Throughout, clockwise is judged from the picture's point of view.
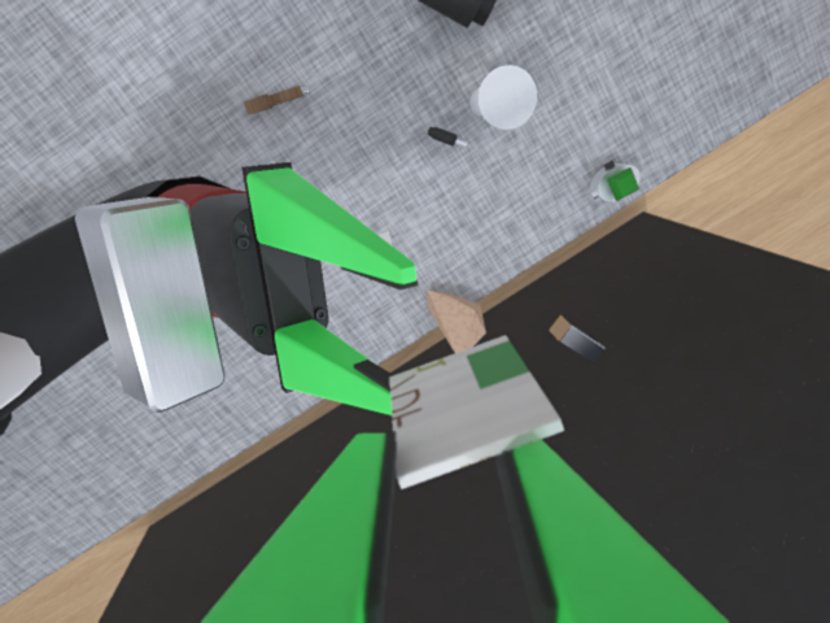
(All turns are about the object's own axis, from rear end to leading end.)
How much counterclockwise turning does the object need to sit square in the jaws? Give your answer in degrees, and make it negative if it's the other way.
-19
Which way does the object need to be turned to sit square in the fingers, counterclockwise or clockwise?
clockwise
